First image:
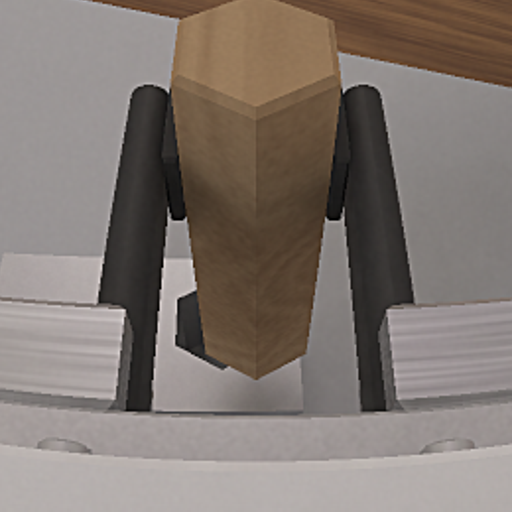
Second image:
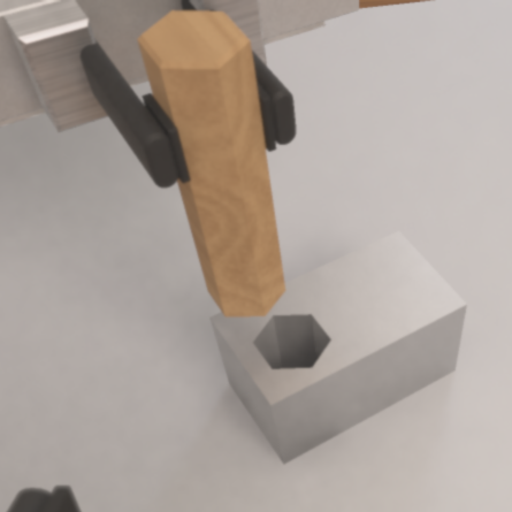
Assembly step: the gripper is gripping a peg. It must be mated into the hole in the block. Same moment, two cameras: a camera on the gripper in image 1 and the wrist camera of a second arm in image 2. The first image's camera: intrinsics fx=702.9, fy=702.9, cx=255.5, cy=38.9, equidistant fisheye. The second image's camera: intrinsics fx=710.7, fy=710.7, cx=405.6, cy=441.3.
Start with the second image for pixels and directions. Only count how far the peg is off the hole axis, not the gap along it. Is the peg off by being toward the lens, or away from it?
Away from the lens, 7 mm.

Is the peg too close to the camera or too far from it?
Too far

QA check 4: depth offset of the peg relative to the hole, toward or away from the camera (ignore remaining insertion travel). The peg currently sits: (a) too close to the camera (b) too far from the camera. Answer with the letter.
b

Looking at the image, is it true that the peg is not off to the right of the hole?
Yes

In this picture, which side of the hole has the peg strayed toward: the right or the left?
It has strayed toward the left.

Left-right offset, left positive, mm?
11 mm
